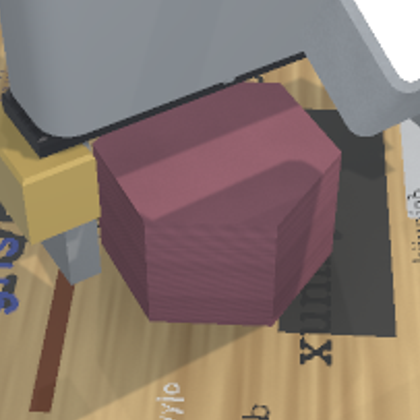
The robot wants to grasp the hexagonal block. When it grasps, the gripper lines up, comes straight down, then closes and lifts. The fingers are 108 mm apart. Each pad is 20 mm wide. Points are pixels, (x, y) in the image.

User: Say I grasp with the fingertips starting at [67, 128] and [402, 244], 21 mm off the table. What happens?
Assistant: It's held firmly, and lifts cleanly.
